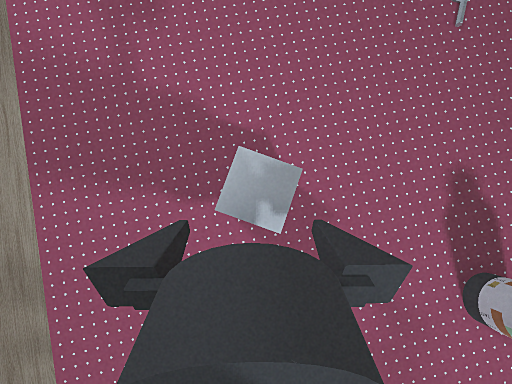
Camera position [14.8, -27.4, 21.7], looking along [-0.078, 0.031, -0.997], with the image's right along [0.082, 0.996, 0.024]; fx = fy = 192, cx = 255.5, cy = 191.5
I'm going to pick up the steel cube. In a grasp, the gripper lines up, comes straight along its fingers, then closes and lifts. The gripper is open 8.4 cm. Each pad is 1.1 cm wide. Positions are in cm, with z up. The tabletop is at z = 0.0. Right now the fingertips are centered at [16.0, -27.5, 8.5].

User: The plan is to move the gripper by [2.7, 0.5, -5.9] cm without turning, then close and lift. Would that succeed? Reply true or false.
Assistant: false

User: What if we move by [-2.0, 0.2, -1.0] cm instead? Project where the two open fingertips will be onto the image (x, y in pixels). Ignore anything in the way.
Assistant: [195, 196] and [308, 196]

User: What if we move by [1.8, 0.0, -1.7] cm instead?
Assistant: [197, 247] and [307, 246]

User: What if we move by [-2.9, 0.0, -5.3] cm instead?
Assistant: [205, 190] and [292, 190]

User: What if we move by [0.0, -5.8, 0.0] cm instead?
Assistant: [101, 233] and [228, 232]

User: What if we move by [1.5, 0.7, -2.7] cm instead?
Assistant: [209, 240] and [312, 239]

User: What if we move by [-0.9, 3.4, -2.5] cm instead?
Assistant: [240, 208] and [342, 208]

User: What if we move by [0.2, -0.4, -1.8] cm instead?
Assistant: [191, 226] and [300, 226]
